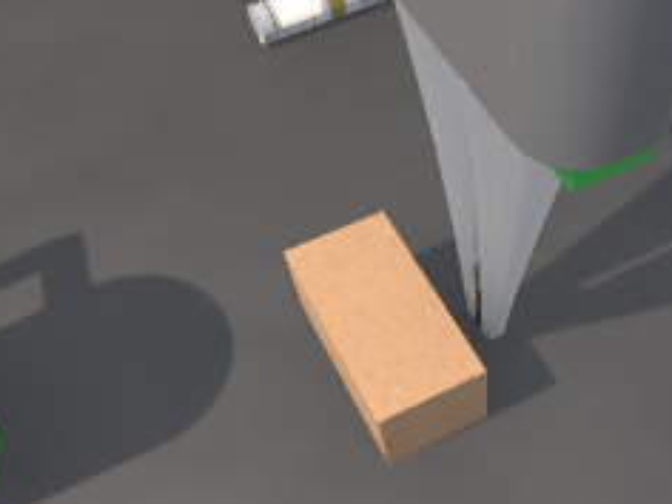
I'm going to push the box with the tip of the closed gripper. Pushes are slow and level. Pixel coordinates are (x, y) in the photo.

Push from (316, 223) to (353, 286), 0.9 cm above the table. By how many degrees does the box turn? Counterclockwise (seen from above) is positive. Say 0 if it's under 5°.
0

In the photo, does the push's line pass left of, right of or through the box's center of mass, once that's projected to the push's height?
Through it

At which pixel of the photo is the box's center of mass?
(385, 334)

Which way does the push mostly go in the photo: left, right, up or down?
down
